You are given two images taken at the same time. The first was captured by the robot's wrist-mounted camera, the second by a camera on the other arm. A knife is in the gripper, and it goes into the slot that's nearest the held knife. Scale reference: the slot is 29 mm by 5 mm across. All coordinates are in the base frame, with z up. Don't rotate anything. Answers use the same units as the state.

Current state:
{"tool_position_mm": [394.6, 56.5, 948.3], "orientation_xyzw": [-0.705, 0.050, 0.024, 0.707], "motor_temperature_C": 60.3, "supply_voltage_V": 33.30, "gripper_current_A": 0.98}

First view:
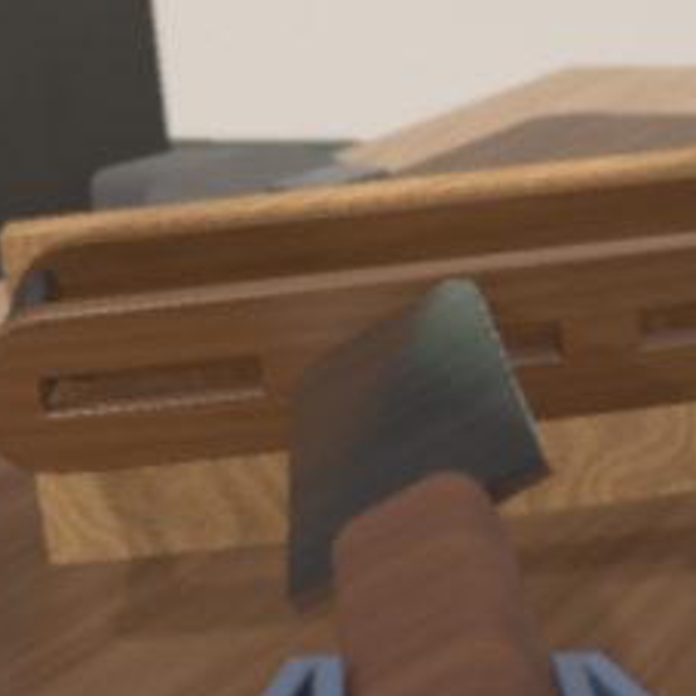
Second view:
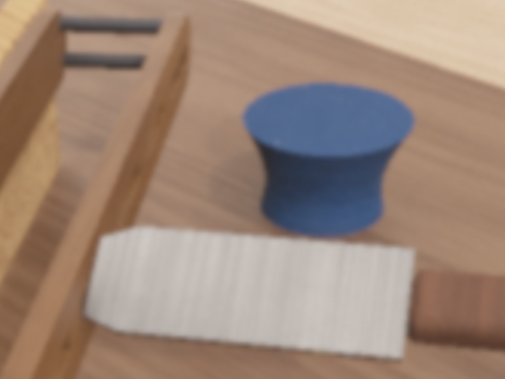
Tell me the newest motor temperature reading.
60.3 C

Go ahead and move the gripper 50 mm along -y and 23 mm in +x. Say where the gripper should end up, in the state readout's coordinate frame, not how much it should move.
[417.6, 6.5, 948.3]
